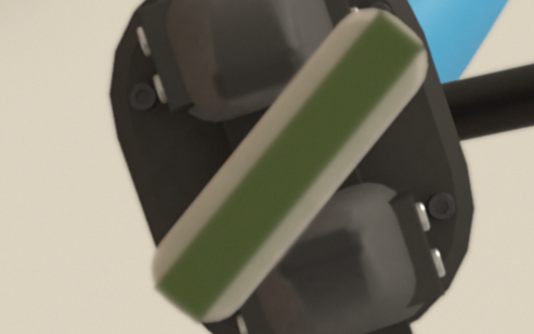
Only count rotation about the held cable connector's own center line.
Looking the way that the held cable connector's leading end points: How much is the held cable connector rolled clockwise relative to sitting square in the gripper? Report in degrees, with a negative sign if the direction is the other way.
32
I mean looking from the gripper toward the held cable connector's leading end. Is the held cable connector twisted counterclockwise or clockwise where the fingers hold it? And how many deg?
Clockwise, 32°
